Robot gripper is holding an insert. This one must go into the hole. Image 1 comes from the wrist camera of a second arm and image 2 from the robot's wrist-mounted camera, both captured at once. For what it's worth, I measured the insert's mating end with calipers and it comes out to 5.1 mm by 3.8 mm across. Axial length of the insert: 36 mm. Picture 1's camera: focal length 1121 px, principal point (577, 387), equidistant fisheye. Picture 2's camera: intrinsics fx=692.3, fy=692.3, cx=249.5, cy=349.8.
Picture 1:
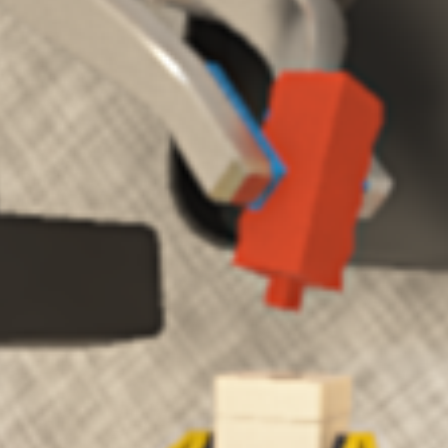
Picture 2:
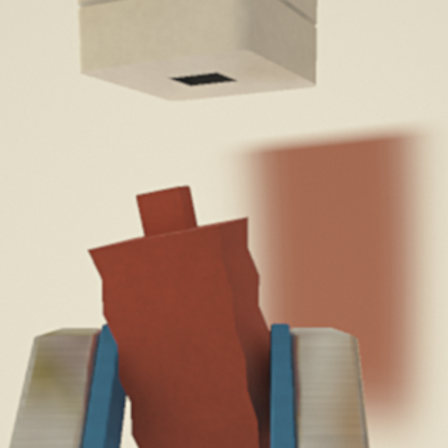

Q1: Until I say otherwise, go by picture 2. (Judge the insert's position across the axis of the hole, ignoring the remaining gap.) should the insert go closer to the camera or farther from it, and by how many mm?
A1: closer to the camera, 3.7 mm
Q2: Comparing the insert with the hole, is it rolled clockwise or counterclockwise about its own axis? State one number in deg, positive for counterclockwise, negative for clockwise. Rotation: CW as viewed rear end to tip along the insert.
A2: -12
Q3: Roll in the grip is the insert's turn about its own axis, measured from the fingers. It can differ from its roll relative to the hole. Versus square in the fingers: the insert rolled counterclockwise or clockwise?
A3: Counterclockwise
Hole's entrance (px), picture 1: (285, 376)
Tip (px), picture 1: (281, 308)
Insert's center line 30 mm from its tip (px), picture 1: (323, 122)
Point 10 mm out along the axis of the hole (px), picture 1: (288, 313)
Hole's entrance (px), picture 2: (203, 79)
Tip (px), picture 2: (162, 189)
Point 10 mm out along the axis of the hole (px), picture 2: (204, 179)
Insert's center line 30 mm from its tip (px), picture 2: (216, 443)
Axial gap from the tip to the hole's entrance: 10.8 mm
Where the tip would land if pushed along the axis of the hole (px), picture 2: (160, 86)
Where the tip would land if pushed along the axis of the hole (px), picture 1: (279, 378)
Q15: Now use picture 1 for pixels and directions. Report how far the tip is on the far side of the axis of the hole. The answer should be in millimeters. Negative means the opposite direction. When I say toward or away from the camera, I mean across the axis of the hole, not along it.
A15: -5.7
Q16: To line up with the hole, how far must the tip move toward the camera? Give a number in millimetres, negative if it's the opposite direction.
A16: -5.7
